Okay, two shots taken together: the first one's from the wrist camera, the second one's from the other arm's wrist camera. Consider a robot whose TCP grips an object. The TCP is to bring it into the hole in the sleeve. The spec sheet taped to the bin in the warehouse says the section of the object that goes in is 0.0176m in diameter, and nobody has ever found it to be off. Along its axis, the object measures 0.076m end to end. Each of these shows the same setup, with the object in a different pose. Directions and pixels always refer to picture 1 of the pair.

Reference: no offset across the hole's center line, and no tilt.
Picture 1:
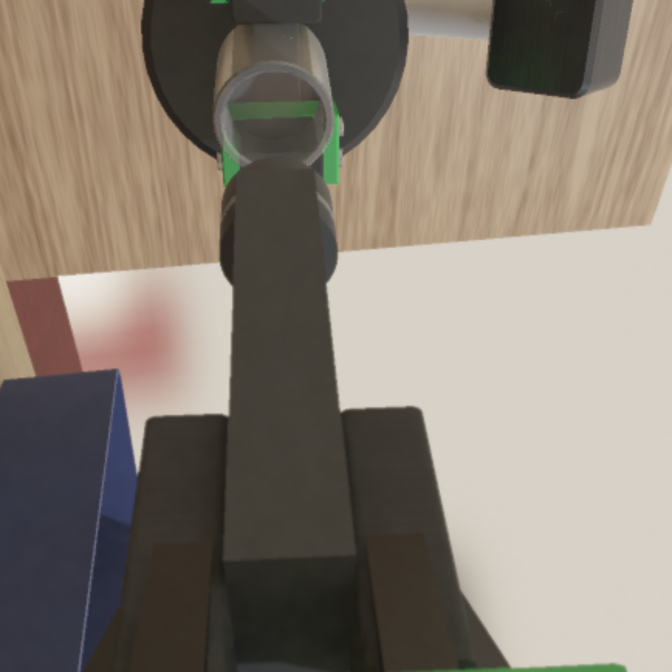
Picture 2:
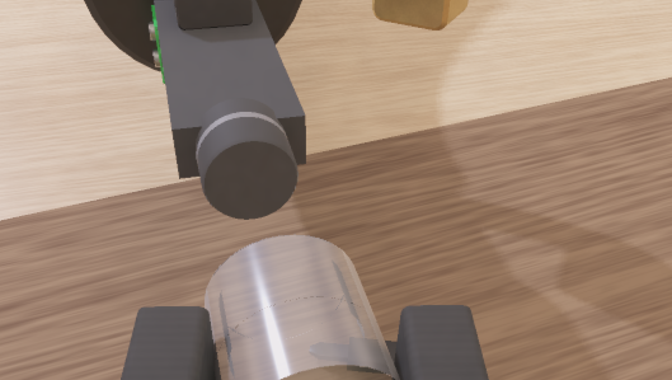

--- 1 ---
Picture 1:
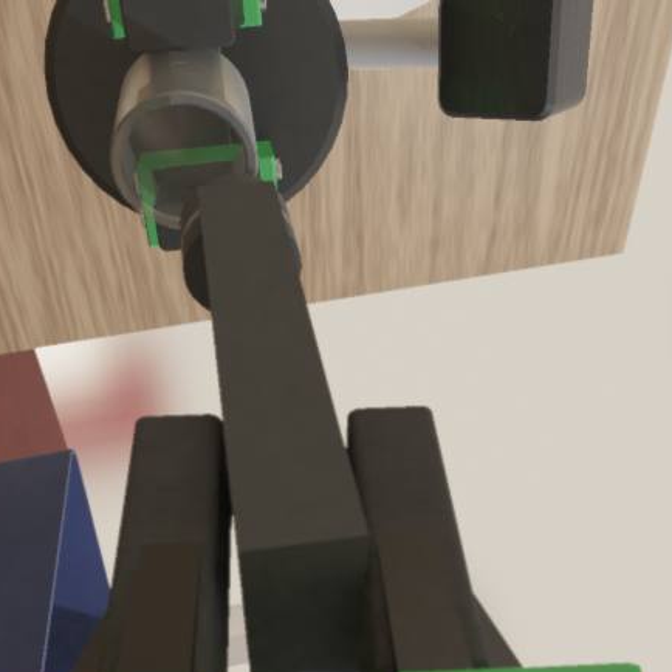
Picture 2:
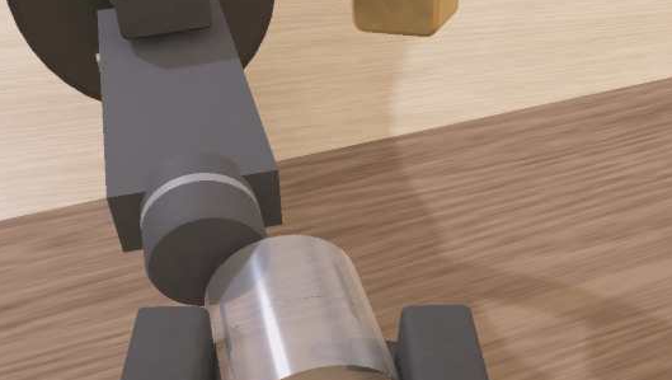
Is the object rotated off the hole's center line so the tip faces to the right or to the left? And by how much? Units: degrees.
2° left
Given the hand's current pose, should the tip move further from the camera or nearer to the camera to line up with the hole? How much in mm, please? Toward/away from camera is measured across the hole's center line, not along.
9.2 mm nearer
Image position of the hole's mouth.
(185, 164)

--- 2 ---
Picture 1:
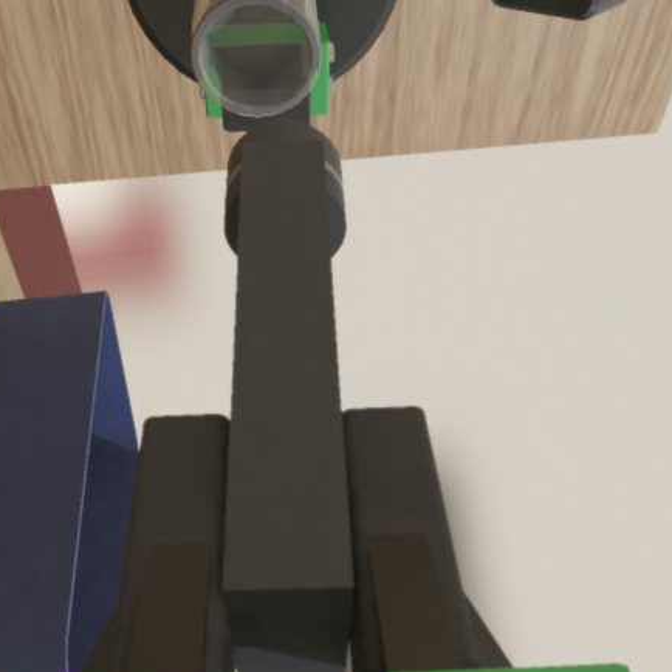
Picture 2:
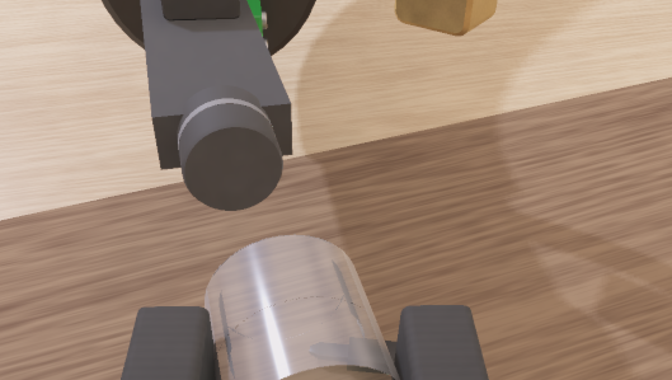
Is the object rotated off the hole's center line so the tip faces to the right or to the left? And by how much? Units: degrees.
1° right
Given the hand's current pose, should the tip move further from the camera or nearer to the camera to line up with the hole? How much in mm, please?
3.0 mm nearer
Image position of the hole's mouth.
(256, 59)

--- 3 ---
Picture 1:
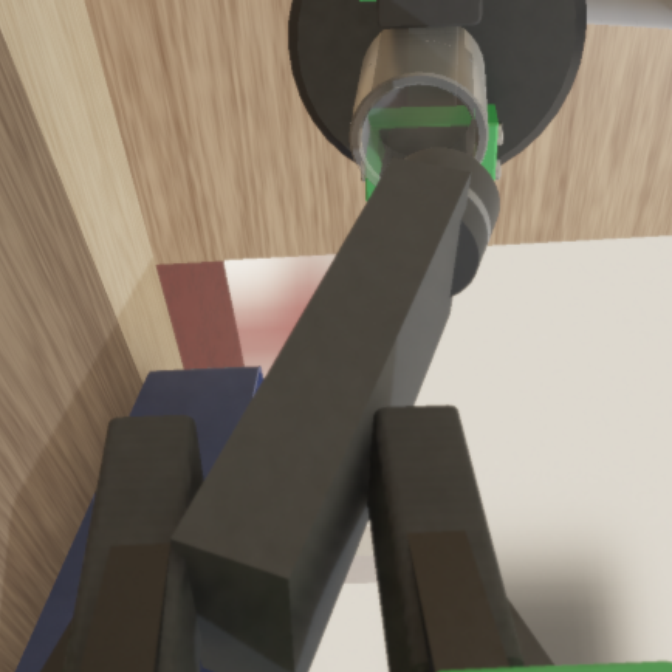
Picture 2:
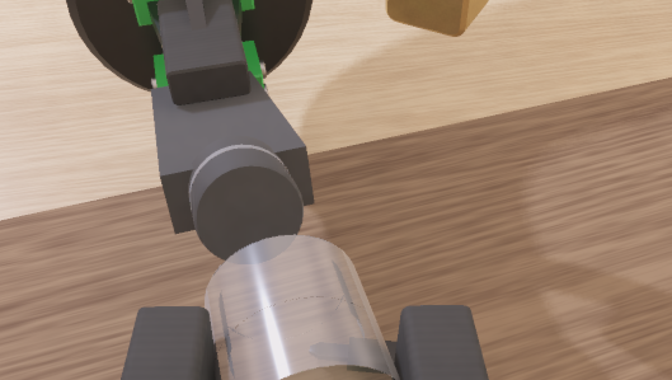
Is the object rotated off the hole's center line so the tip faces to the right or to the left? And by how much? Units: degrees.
14° right
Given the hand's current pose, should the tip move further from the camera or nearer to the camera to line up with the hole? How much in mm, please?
2.2 mm nearer
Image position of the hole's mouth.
(417, 140)
